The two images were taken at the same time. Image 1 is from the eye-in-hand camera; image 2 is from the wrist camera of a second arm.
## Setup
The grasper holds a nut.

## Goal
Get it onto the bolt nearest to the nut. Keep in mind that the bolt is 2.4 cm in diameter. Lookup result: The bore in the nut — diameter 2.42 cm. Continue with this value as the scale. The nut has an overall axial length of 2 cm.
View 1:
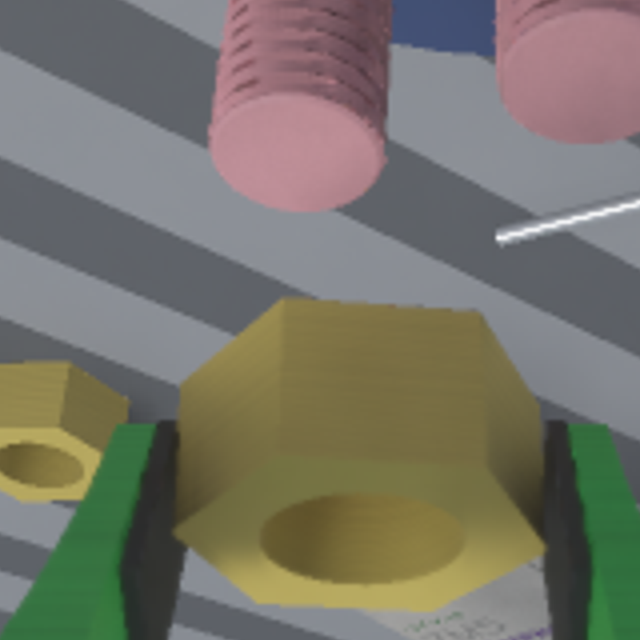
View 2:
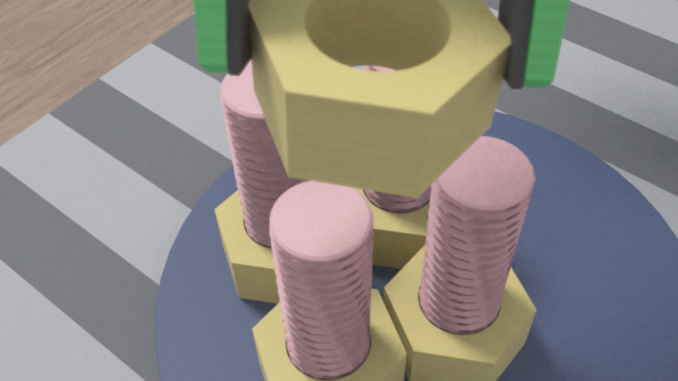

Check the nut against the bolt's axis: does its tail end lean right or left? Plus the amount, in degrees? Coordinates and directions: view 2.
right, 3°

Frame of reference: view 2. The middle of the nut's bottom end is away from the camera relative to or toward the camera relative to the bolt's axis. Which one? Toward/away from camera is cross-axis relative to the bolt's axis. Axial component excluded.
toward

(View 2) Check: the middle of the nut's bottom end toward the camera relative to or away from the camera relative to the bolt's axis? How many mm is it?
toward, 2.7 mm

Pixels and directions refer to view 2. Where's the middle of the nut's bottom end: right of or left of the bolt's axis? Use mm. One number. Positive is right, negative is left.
10.5

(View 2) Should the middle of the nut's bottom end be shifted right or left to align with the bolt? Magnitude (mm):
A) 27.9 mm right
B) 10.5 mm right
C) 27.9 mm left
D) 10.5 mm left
D
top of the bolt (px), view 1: (296, 159)
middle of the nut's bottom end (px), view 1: (362, 392)
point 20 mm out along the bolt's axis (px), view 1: (284, 279)
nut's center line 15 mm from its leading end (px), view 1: (362, 500)
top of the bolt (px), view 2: (320, 216)
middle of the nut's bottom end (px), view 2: (370, 109)
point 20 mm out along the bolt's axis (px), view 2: (317, 156)
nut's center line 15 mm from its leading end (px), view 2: (375, 47)
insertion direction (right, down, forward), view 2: [0.02, 0.64, 0.77]
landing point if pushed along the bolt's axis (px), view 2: (368, 225)
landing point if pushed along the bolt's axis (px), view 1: (376, 171)
